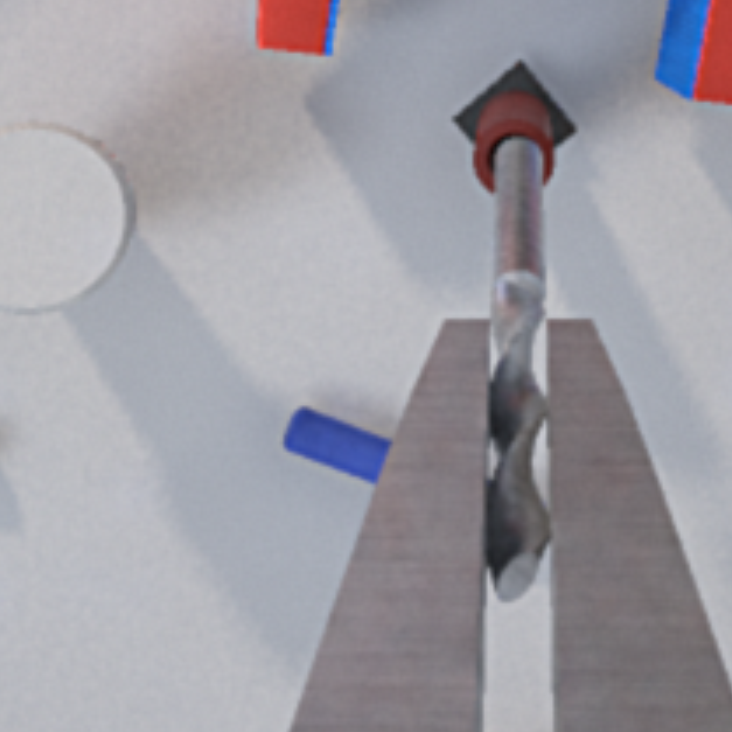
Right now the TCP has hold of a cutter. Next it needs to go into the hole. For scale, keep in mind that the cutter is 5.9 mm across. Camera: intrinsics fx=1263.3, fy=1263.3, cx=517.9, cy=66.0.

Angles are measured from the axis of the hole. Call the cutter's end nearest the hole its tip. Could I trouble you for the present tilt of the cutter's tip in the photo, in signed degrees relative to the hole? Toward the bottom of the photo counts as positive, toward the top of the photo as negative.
-17°
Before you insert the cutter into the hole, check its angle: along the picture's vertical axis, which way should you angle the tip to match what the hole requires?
Down
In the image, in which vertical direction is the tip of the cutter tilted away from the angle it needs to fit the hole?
Up
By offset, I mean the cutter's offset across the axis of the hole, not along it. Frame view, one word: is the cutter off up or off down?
up
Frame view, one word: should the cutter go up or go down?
down
